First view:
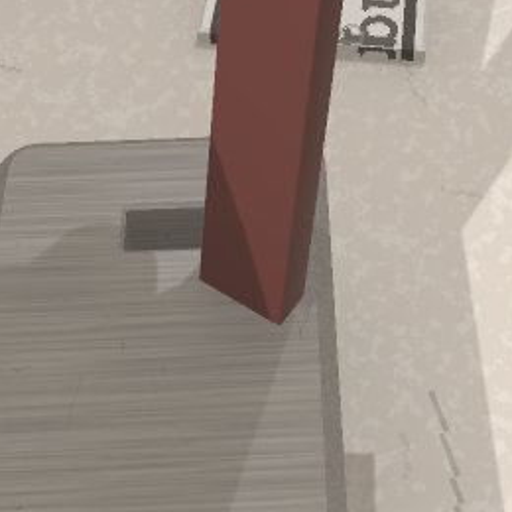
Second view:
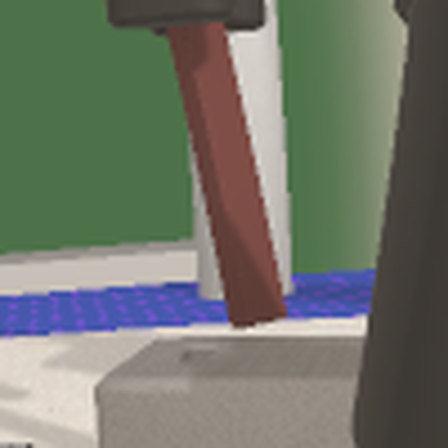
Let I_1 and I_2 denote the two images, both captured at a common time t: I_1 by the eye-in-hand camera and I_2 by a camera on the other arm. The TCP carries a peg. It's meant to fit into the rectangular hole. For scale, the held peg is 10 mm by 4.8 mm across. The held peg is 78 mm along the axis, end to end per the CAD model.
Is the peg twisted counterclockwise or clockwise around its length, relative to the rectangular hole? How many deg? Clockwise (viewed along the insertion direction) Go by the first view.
Clockwise, 34 degrees
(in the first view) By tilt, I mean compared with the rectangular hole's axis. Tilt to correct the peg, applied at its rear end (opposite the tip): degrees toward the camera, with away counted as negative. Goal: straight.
9°
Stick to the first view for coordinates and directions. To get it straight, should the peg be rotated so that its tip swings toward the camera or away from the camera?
Away from the camera
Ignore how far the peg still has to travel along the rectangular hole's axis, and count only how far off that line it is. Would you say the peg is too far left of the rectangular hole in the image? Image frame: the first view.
No
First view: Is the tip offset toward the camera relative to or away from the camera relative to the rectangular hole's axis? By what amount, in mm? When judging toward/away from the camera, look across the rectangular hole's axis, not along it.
Toward, 10.3 mm
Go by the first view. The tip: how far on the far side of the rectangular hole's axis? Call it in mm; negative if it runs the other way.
-10.3
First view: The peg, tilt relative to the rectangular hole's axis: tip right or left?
Left
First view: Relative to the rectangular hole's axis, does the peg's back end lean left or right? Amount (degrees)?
Right, 7 degrees
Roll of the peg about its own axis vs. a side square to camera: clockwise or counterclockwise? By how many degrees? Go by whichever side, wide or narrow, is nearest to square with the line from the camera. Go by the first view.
Clockwise, 28 degrees
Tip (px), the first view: (251, 286)
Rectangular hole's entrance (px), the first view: (171, 226)
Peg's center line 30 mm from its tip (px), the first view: (275, 60)
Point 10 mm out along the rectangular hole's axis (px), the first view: (164, 172)
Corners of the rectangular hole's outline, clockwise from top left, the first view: (126, 207), (218, 204), (217, 245), (123, 249)
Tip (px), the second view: (259, 324)
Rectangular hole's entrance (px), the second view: (196, 353)
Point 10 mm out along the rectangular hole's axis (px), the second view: (193, 295)
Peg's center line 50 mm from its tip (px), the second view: (200, 48)
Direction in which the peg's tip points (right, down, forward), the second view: [0.20, 0.97, 0.11]
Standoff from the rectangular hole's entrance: 3.4 mm
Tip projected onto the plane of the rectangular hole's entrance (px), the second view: (260, 343)
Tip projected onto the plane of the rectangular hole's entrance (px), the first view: (252, 303)
